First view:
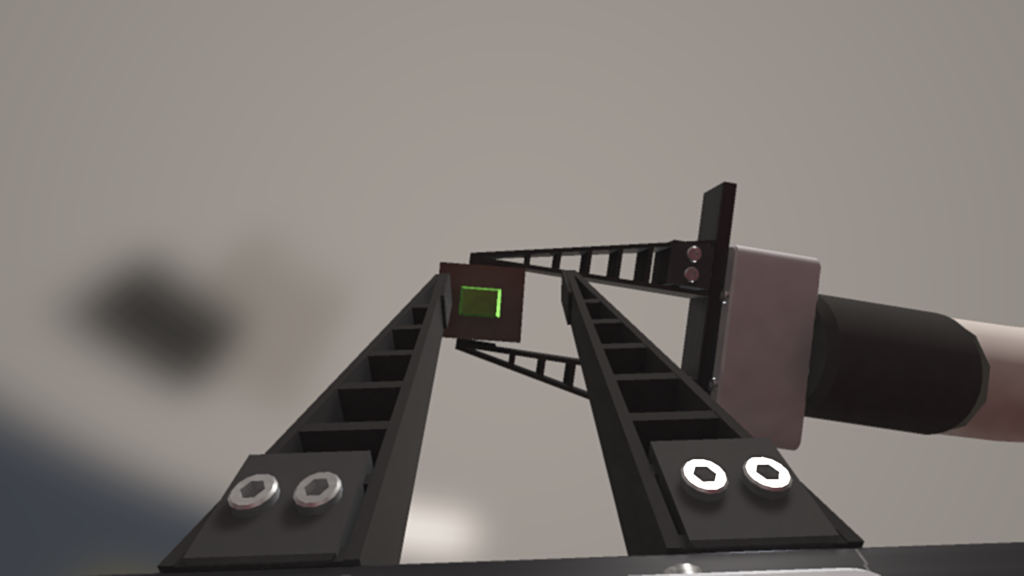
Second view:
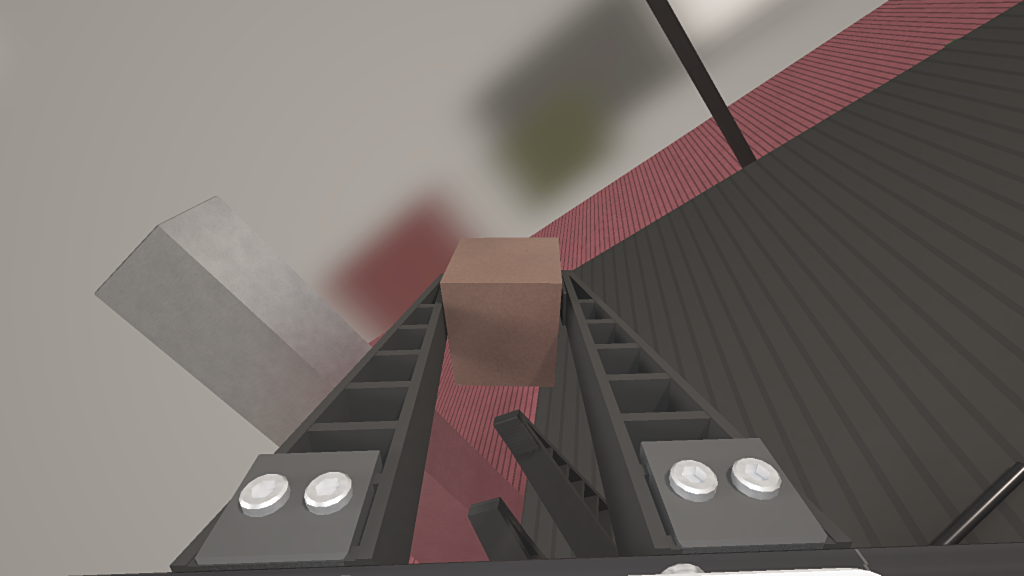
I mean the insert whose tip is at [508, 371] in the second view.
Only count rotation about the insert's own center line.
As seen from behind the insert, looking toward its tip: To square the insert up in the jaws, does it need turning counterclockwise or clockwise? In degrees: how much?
counterclockwise, 5 degrees
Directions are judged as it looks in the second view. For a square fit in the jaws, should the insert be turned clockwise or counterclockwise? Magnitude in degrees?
counterclockwise, 5 degrees
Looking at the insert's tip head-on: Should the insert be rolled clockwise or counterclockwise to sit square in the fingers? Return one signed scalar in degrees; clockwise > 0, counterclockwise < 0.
5
